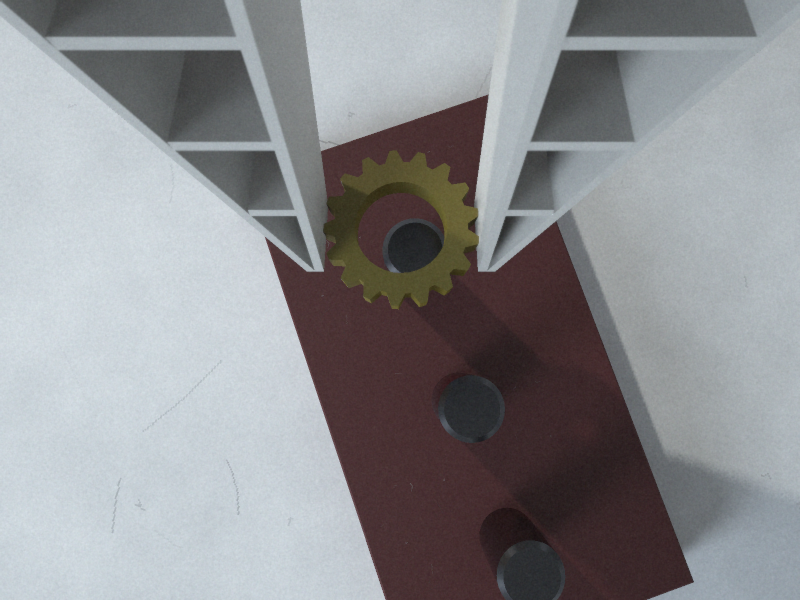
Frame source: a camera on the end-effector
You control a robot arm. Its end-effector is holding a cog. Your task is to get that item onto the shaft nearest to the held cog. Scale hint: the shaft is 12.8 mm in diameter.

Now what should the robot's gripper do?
Shift the cog 2.7 mm right and 1.6 mm down in the image. Then slide it straight on.
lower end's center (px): (401, 235)
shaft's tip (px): (415, 249)
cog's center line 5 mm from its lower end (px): (401, 230)
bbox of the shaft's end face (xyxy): [387, 222, 442, 276]
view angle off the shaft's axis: 10°
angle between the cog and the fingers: 21°
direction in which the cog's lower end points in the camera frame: [0.00, 0.10, 0.99]
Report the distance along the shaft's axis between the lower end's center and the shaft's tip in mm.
Can't tell exactly from nearly end-on: about 3 to 17 mm. A look from the side would help.
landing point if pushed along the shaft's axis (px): (401, 241)
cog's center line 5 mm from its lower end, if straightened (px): (401, 230)
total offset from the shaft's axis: 3.1 mm
